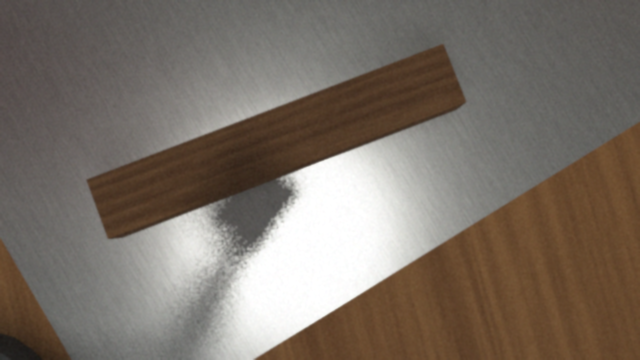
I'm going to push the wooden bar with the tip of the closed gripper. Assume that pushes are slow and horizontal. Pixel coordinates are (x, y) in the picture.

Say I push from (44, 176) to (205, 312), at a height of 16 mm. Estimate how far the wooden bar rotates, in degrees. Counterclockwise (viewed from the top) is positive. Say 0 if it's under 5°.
23
